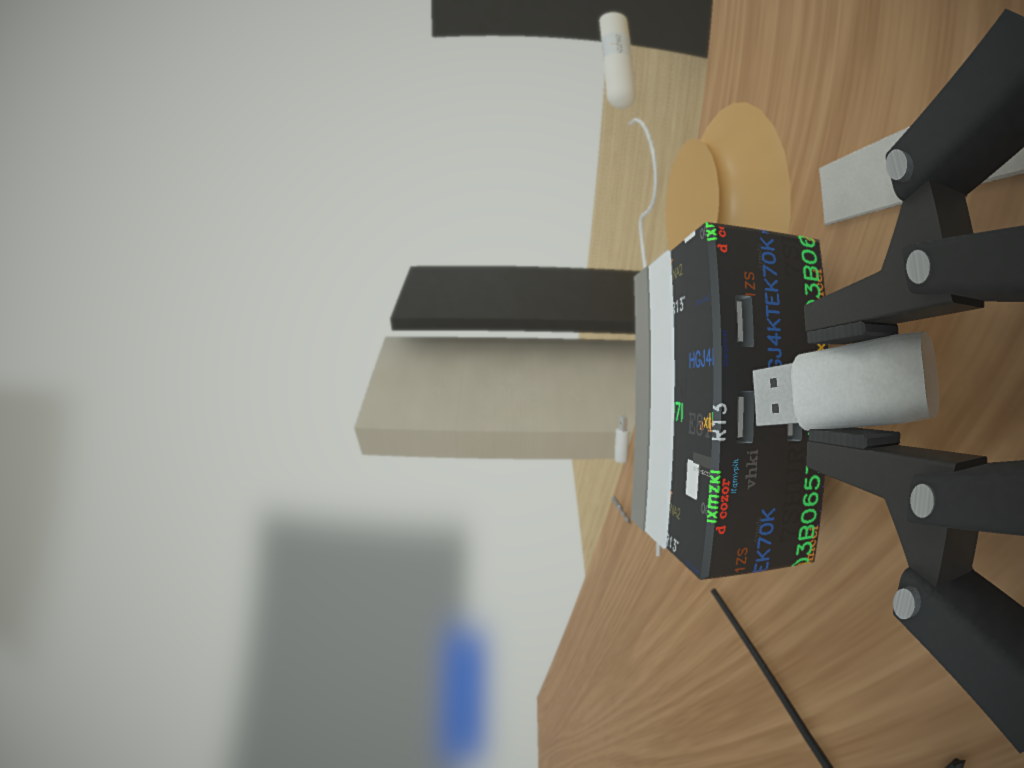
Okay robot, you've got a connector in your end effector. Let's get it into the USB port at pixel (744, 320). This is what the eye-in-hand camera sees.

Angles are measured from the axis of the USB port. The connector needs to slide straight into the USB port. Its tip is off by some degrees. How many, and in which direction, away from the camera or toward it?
21.3 degrees, toward the camera.

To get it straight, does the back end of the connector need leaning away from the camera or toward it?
Toward the camera

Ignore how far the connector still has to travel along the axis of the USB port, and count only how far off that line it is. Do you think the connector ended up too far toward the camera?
Yes

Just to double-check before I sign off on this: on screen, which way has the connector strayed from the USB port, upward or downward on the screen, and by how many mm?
Downward, 18 mm

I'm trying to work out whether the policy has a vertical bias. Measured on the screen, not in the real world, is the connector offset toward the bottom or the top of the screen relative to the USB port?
Bottom

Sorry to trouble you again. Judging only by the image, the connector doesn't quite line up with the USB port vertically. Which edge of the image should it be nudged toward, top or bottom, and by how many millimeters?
Top, 18 mm

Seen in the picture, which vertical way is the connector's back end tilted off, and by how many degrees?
Up, 3.2°
